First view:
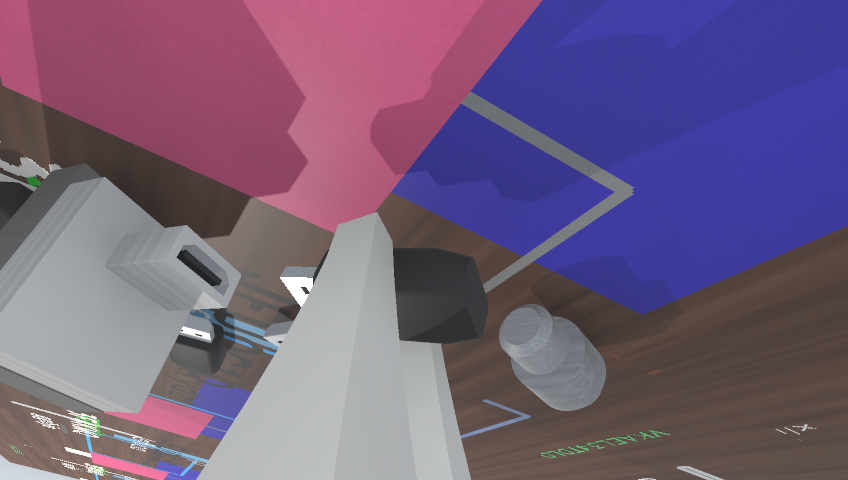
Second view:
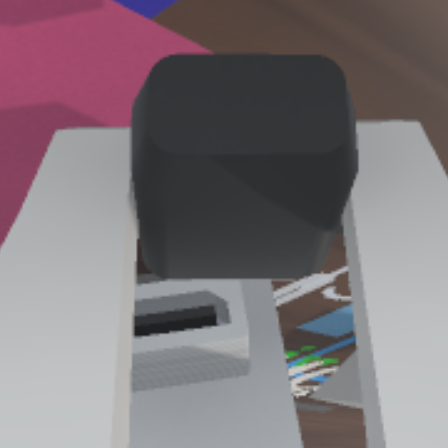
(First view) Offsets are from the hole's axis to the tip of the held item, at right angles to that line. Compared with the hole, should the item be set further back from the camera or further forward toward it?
Further forward
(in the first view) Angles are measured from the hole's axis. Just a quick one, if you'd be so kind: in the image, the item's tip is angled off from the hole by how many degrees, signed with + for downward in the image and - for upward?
-5°
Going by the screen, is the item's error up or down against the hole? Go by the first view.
The error is down on the screen.
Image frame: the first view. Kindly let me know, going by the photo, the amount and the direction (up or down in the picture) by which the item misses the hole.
Down, 6 mm
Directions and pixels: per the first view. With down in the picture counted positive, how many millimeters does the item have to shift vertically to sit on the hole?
-6 mm
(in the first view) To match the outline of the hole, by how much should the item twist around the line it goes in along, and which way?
Anticlockwise, 8°.
